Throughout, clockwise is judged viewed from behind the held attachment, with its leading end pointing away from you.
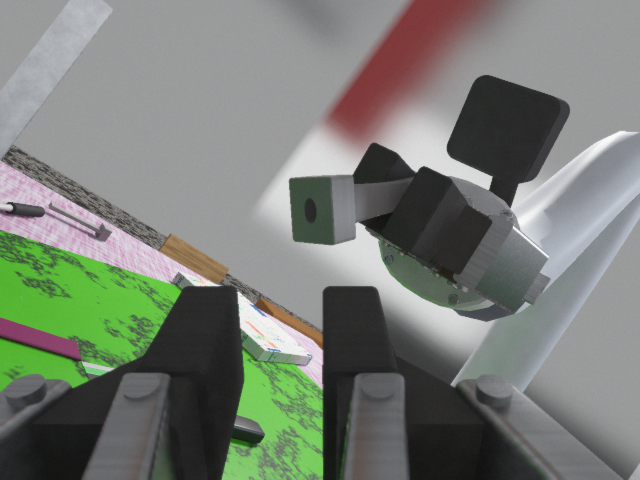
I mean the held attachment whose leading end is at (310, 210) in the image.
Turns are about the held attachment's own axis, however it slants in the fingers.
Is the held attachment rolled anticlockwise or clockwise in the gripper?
Clockwise
